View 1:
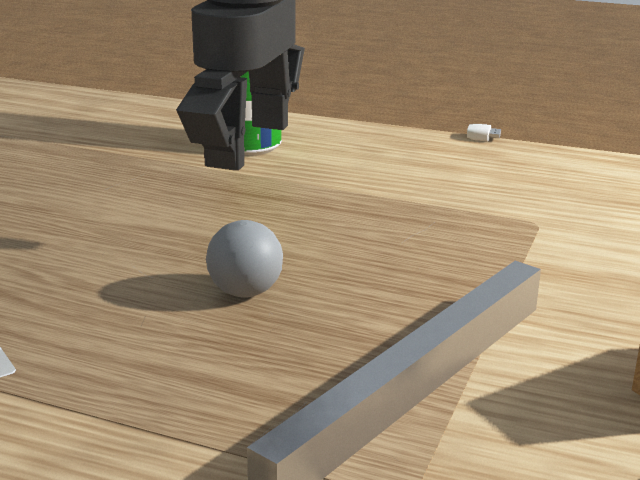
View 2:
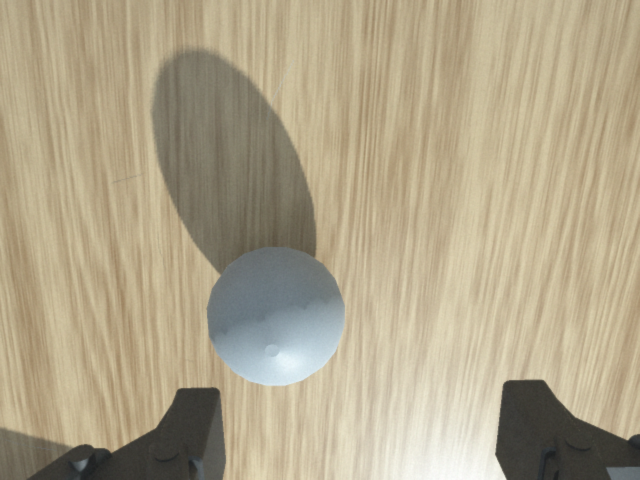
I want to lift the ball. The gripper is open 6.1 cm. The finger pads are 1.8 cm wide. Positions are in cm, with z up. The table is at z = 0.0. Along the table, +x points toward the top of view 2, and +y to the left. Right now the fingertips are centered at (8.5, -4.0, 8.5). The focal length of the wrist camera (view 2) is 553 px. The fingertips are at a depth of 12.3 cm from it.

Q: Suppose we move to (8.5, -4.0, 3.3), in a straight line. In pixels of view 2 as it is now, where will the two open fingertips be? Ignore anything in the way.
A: (247, 316) and (444, 312)

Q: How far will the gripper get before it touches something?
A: About 4.2 cm
